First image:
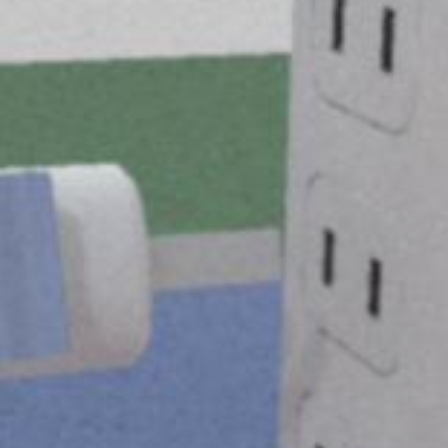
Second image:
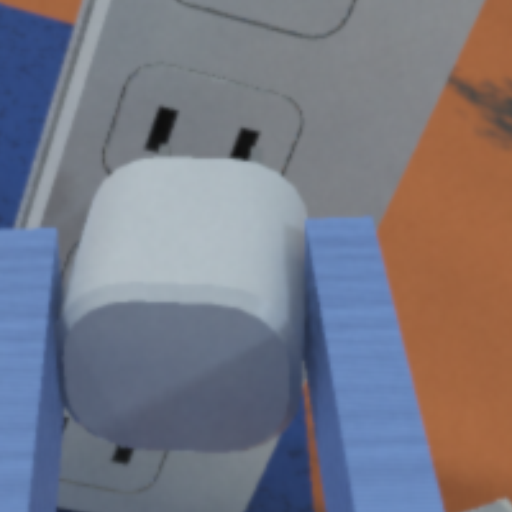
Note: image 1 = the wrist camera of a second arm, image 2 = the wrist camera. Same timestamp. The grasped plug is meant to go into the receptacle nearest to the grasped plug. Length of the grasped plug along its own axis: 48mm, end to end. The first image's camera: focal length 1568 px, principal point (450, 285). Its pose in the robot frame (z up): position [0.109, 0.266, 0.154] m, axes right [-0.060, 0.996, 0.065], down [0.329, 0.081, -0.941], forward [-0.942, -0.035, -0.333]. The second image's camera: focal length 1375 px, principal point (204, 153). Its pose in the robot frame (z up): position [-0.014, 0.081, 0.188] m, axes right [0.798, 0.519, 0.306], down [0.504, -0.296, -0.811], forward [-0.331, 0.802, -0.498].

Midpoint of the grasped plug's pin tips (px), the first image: (264, 254)
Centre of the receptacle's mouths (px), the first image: (350, 272)
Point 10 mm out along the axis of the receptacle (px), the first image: (281, 282)
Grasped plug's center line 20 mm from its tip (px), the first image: (105, 266)
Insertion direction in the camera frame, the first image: [0.85, -0.12, 0.51]
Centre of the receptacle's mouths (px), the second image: (202, 140)
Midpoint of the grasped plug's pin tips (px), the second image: (211, 163)
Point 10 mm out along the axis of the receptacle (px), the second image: (204, 177)
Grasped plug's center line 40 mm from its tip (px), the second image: (182, 337)
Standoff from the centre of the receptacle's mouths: 12 mm
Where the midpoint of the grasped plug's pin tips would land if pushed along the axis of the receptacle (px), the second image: (208, 119)
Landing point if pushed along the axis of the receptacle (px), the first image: (351, 243)
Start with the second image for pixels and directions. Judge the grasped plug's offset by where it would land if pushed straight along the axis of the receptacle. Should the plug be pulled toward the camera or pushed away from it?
pushed
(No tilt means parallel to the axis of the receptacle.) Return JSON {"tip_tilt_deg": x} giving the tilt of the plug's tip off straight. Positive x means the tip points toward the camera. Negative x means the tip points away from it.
{"tip_tilt_deg": -2.8}
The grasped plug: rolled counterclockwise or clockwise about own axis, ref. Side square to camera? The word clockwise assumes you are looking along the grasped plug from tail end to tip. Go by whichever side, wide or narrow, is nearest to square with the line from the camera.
Counterclockwise
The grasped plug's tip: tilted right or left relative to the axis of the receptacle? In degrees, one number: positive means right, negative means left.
6.7
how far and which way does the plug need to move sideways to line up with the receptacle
1 mm left
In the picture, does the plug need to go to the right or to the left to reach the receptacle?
It needs to go to the left.
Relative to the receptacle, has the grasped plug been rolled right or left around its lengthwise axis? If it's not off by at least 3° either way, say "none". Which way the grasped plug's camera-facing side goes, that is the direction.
Left
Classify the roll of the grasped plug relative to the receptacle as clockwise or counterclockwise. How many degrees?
Counterclockwise, 18.9°
